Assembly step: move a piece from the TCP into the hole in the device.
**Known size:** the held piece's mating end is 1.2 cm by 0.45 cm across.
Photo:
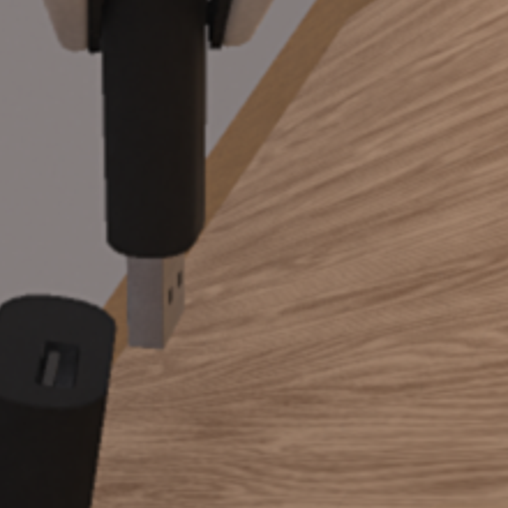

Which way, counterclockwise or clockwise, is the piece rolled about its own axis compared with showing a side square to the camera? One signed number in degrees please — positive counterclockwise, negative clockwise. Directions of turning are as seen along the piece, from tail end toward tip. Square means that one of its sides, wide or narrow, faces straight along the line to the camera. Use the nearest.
-13
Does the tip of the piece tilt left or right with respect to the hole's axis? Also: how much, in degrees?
Right, 9°
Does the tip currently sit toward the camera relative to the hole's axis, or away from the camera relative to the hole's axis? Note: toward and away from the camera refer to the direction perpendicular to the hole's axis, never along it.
Toward
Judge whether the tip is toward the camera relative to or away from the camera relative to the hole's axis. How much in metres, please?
Toward, 0.0072 m
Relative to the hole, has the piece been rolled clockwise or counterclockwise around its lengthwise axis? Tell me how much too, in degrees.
Clockwise, 12°
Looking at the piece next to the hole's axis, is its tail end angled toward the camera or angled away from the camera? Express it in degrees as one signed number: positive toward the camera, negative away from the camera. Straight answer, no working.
1
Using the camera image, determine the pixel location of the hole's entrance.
(58, 363)
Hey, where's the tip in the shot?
(157, 328)
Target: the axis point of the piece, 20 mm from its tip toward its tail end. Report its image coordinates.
(156, 171)
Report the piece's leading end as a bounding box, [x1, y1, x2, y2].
[127, 306, 185, 351]
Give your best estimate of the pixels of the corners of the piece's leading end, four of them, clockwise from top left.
(150, 306), (185, 309), (164, 351), (127, 347)
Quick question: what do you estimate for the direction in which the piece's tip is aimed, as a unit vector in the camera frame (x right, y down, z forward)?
[0.02, 0.90, 0.43]
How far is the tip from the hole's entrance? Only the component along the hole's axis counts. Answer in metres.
0.0105 m
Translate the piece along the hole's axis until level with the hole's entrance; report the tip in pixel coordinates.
(145, 402)
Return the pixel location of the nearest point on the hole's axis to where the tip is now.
(67, 291)
